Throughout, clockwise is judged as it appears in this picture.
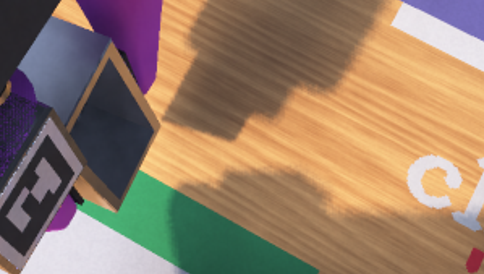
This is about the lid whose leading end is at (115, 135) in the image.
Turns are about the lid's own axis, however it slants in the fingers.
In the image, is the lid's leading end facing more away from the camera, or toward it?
Toward
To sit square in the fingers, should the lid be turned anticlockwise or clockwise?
Clockwise
